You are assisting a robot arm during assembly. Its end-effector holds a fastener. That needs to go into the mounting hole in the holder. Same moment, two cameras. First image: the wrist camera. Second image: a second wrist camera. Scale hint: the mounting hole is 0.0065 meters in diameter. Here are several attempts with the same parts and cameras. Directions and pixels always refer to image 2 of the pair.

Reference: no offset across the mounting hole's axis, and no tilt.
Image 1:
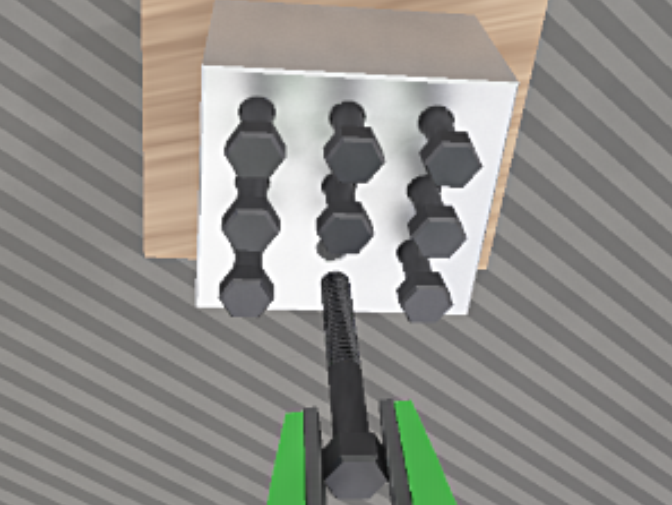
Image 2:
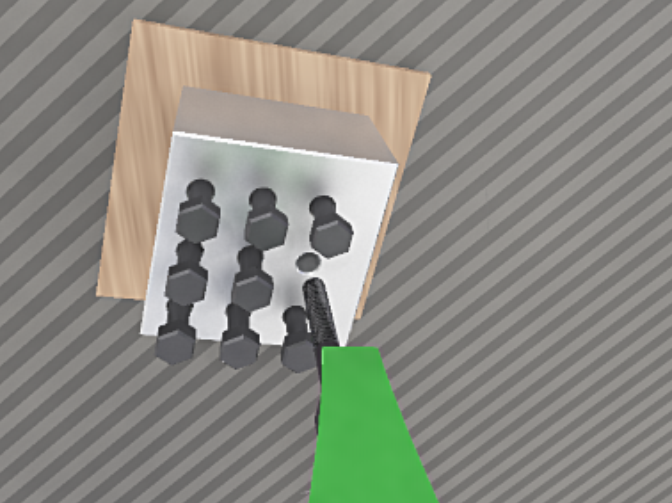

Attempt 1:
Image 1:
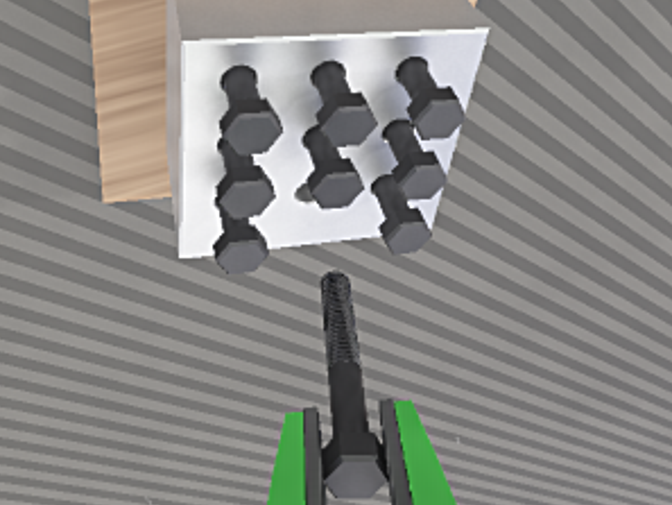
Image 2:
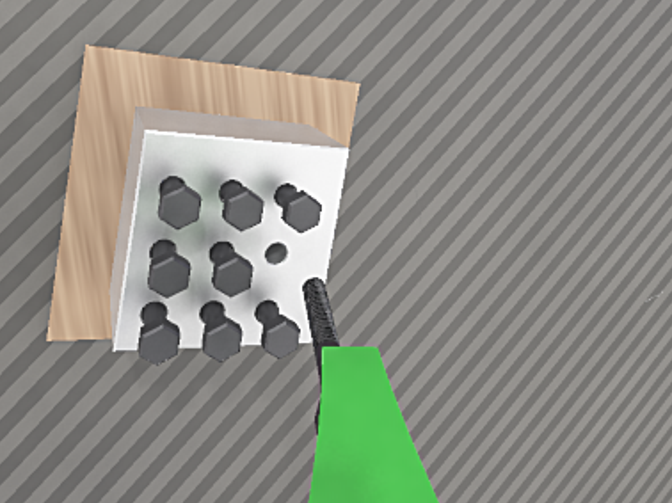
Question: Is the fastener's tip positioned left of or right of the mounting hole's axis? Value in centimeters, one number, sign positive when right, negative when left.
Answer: 0.4
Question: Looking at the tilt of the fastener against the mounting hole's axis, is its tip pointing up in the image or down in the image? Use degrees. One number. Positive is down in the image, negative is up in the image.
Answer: -10
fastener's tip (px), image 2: (313, 286)
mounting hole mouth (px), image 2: (276, 254)
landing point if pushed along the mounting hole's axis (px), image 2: (288, 253)

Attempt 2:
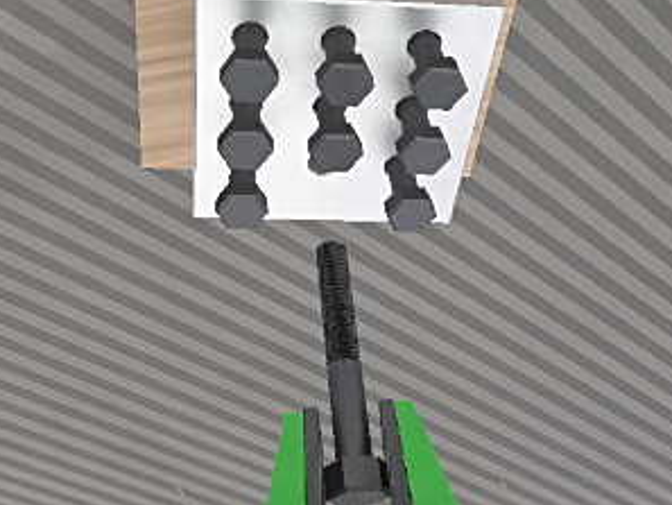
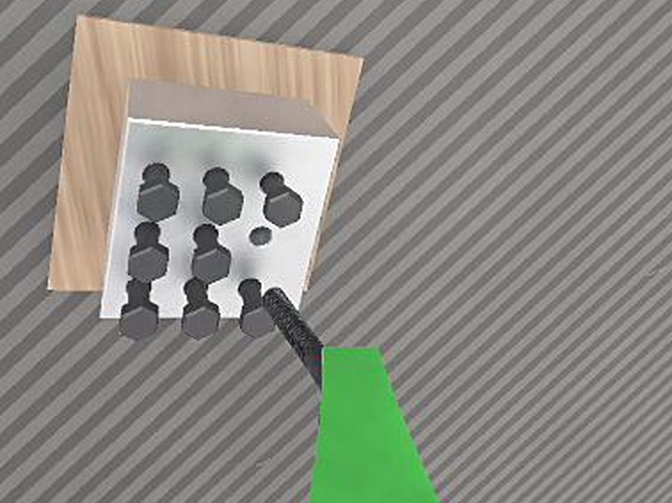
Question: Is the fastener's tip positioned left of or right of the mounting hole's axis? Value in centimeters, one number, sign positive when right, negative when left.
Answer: -0.2
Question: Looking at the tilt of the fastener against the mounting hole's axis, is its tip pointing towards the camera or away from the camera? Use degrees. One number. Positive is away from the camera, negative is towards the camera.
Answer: -3
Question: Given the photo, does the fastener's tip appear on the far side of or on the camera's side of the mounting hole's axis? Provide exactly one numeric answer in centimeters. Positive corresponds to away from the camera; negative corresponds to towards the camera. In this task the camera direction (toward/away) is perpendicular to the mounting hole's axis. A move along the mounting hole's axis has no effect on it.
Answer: -0.1
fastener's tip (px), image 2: (272, 296)
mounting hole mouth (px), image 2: (260, 237)
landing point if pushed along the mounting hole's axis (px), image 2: (252, 238)
